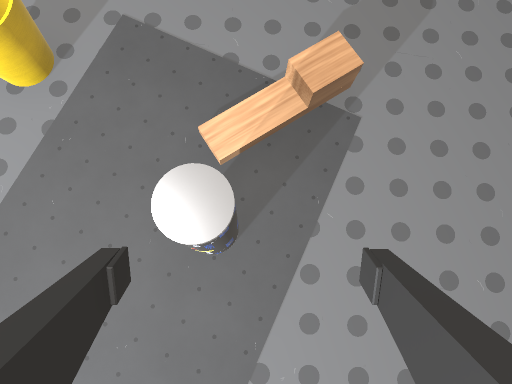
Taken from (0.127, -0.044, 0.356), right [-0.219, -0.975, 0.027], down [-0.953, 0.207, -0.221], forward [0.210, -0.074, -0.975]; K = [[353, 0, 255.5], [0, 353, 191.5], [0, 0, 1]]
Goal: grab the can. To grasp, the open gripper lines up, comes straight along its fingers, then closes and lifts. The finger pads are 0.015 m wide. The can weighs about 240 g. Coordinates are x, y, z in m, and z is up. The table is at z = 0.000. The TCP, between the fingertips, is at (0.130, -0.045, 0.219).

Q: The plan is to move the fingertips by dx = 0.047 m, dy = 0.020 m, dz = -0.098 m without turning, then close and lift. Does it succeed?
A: Yes

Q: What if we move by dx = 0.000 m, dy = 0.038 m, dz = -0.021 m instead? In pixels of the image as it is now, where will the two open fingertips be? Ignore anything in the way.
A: (57, 284) and (262, 284)

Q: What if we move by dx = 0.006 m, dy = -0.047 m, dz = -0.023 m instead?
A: (248, 227) and (438, 228)

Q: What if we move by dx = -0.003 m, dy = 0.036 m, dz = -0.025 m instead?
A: (67, 290) and (267, 290)
